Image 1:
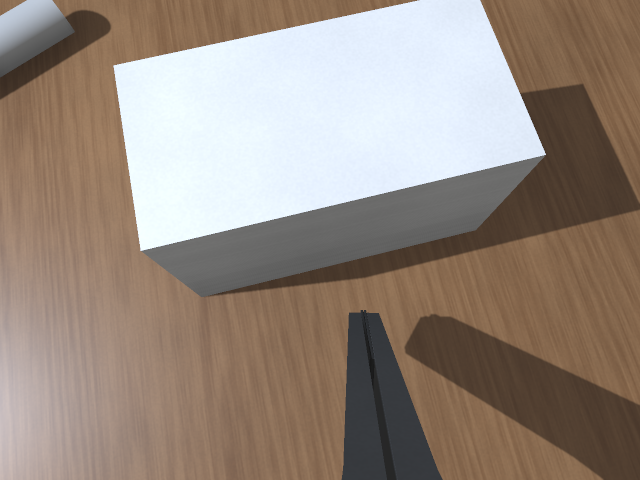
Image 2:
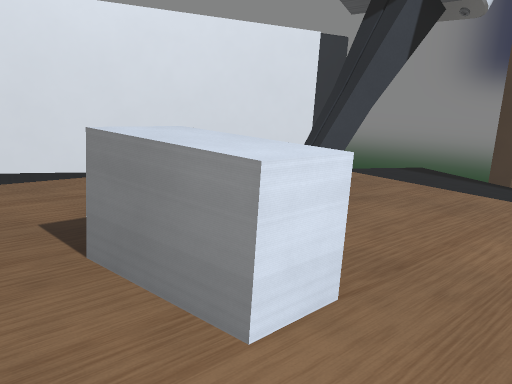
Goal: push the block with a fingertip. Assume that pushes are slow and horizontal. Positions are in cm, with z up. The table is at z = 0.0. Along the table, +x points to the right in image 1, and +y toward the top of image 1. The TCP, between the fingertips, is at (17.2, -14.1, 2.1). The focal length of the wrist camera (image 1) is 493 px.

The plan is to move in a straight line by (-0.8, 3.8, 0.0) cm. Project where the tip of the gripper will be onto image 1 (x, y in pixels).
(332, 204)

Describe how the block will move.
It slides along with almost no turn.

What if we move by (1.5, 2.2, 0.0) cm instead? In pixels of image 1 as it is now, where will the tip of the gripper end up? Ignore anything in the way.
(412, 254)

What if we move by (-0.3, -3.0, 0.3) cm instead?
(353, 449)

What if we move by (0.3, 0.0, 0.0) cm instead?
(373, 330)

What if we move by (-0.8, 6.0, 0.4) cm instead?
(333, 131)

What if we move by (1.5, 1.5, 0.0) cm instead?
(413, 276)
